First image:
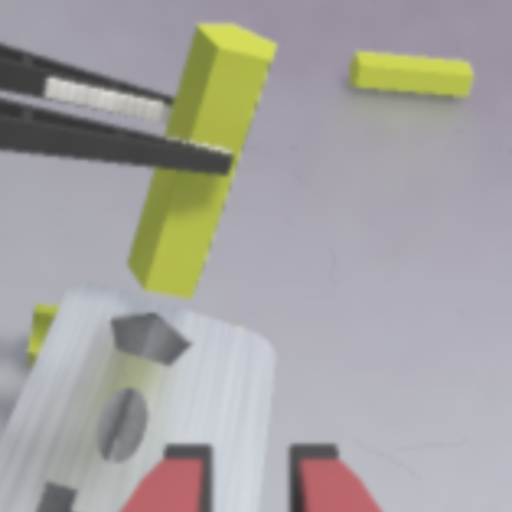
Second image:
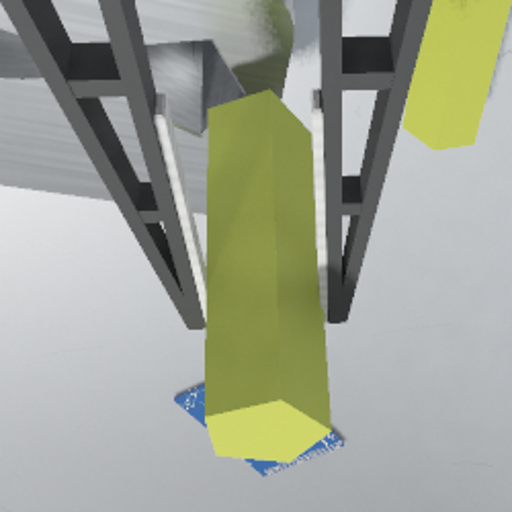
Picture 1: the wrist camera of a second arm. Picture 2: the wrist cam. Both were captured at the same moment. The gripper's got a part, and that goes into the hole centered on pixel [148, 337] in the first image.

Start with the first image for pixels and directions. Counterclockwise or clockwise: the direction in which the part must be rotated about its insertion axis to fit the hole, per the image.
clockwise

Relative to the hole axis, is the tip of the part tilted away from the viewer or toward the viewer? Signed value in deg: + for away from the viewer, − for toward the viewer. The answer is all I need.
0

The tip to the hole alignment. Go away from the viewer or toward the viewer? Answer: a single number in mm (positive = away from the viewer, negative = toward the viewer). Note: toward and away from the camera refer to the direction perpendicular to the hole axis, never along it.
-12.0

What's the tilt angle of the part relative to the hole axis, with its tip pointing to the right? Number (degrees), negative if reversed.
1
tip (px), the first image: (164,277)
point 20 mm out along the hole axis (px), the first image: (173,262)
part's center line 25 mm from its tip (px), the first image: (194,182)
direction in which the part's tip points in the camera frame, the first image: [-0.29, 0.84, 0.45]
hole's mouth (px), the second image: (187,88)
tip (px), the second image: (257,135)
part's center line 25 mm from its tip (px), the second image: (260,247)
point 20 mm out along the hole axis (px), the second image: (184,174)
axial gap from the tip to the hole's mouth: 9.1 mm
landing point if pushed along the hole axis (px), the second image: (256,98)
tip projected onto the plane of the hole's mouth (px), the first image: (154,309)

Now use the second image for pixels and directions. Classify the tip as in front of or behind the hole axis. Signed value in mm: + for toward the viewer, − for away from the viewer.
-0.6
